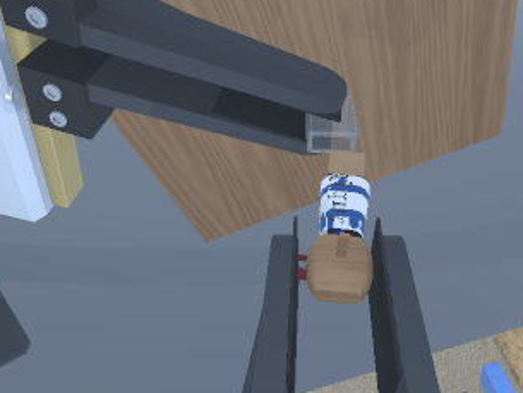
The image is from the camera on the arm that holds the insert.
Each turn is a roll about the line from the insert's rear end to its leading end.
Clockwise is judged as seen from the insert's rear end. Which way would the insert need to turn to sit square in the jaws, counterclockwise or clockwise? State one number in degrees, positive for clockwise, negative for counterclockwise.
-3
